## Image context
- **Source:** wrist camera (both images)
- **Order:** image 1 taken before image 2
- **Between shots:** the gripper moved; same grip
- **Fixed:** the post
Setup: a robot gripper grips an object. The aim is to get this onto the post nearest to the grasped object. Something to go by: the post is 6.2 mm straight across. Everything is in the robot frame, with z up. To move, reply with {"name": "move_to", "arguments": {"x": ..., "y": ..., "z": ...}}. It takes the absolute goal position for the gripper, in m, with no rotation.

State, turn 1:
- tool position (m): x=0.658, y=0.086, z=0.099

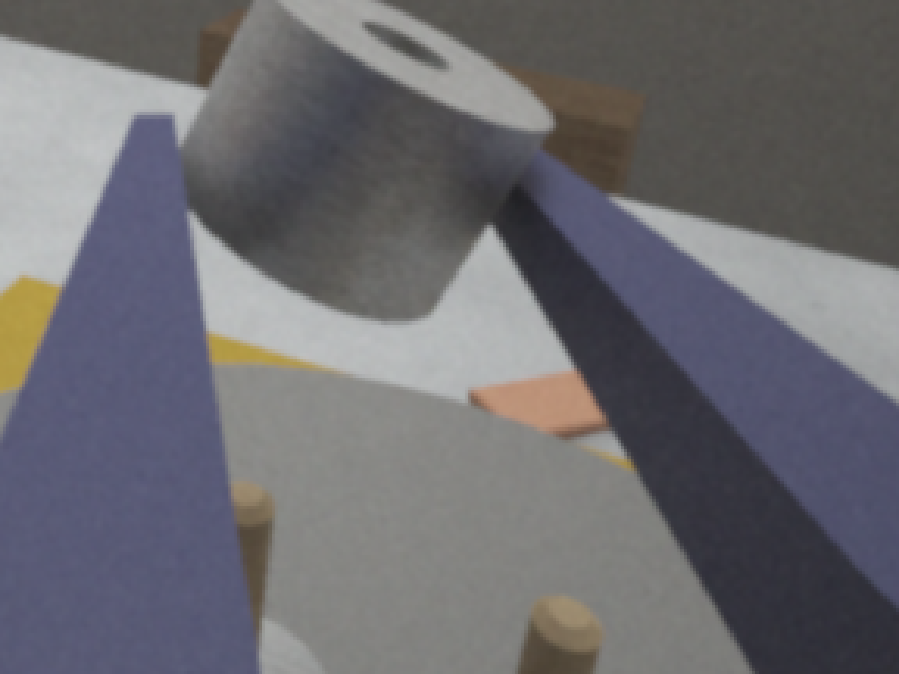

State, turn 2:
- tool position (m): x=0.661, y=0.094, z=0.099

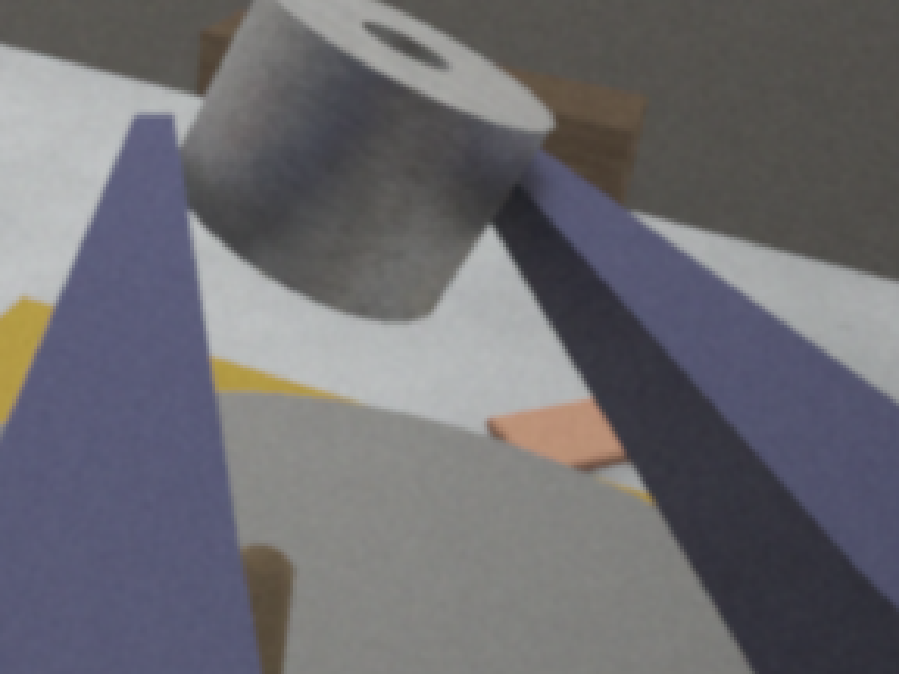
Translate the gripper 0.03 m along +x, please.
{"name": "move_to", "arguments": {"x": 0.691, "y": 0.094, "z": 0.099}}
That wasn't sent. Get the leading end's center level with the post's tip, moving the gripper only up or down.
{"name": "move_to", "arguments": {"x": 0.661, "y": 0.094, "z": 0.063}}
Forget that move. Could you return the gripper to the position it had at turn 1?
{"name": "move_to", "arguments": {"x": 0.658, "y": 0.086, "z": 0.099}}
